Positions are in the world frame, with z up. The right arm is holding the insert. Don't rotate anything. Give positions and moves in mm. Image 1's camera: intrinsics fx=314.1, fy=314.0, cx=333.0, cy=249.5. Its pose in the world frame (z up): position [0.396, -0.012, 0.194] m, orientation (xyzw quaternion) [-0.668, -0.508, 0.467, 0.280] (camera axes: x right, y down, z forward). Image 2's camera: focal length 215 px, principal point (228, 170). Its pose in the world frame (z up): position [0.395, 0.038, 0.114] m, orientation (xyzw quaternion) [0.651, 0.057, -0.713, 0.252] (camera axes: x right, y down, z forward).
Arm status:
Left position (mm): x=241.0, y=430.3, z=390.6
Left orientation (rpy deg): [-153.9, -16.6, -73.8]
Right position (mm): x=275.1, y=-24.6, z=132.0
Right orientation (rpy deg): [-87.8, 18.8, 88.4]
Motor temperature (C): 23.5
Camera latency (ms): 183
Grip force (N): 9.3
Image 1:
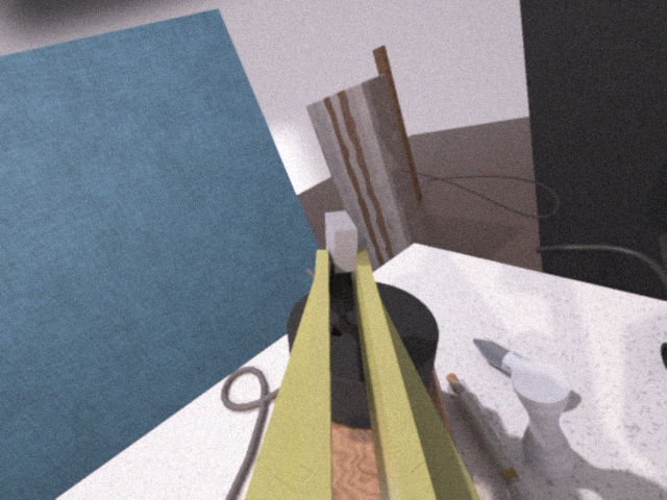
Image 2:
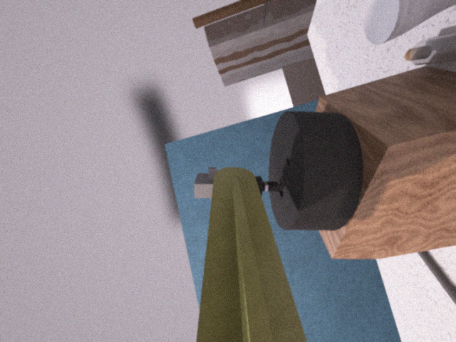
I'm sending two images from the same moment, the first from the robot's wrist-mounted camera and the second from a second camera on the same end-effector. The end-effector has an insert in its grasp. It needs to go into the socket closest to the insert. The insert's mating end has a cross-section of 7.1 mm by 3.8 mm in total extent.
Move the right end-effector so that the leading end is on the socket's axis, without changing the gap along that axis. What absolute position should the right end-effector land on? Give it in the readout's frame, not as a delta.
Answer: x=278.5, y=-26.6, z=132.5
